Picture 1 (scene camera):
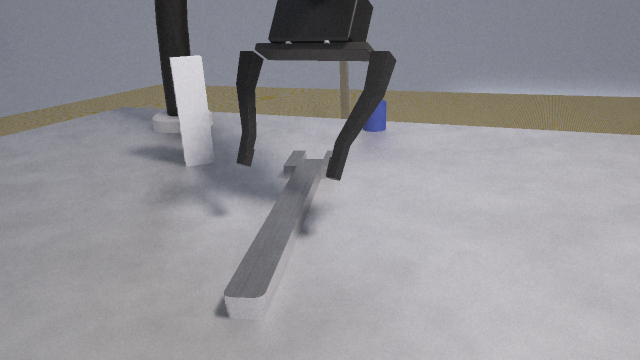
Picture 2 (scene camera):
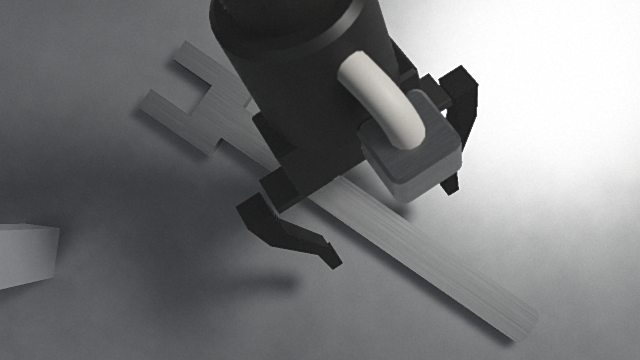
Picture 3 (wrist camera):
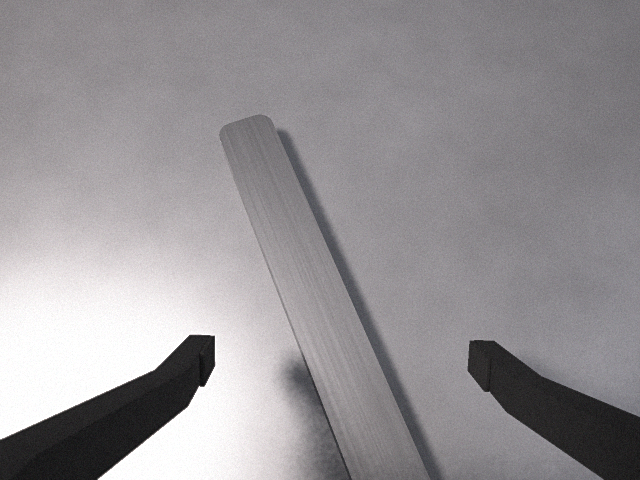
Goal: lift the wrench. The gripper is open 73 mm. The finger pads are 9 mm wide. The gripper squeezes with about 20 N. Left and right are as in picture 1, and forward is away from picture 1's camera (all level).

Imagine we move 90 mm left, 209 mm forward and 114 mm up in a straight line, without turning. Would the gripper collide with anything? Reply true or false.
false
